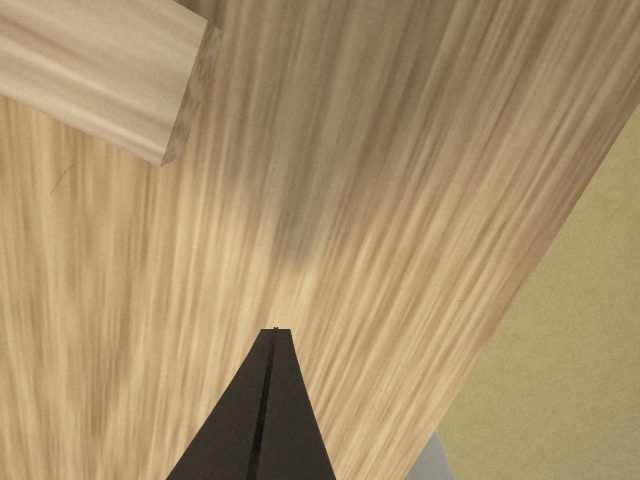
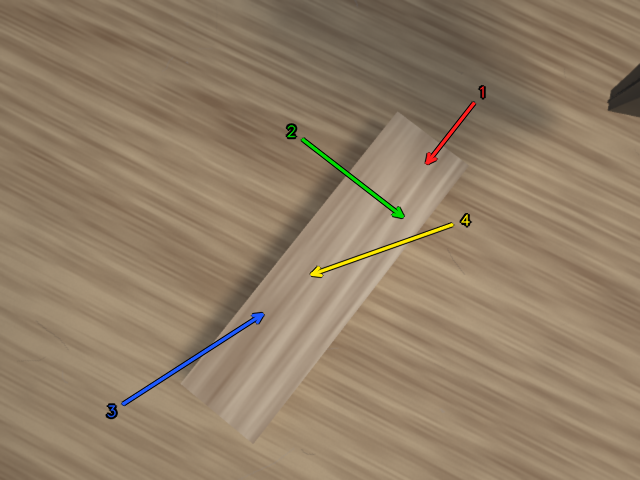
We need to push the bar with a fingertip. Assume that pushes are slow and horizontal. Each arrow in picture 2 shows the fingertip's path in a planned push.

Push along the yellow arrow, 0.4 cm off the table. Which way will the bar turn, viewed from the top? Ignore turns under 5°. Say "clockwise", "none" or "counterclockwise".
counterclockwise
